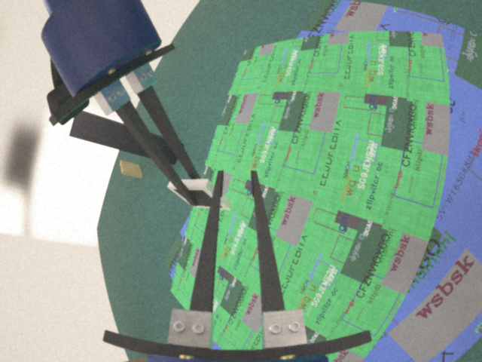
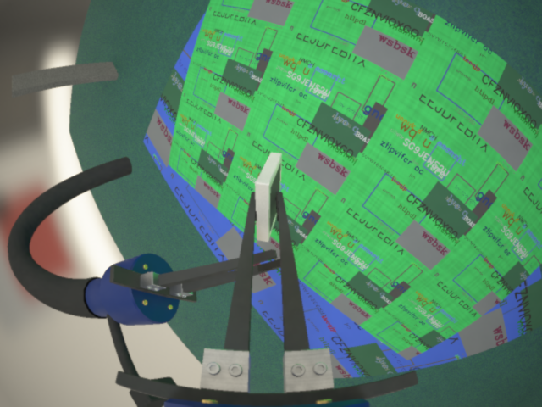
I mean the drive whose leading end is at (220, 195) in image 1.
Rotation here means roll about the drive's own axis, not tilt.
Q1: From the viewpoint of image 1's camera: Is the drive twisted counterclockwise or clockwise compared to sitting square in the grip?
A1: counterclockwise

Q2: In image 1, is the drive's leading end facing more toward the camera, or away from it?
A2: toward

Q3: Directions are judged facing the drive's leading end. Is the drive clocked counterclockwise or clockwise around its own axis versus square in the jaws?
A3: counterclockwise
